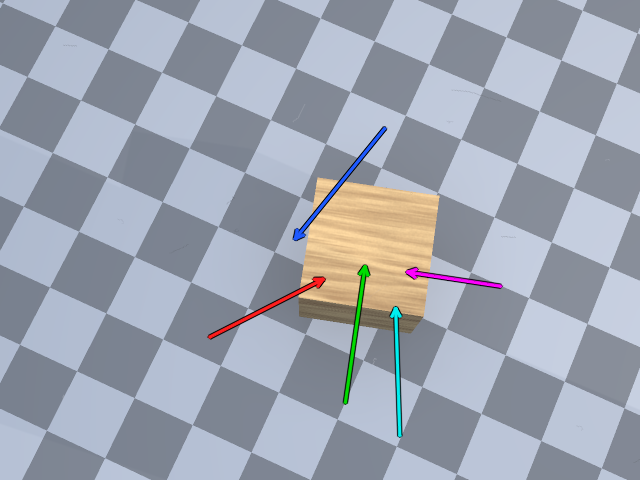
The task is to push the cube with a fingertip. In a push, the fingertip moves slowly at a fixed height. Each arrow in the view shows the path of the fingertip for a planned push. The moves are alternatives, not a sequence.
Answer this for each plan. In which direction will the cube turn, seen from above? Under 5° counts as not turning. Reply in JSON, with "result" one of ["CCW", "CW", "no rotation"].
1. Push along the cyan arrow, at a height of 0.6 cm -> {"result": "CCW"}
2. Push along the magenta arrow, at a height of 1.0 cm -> {"result": "no rotation"}
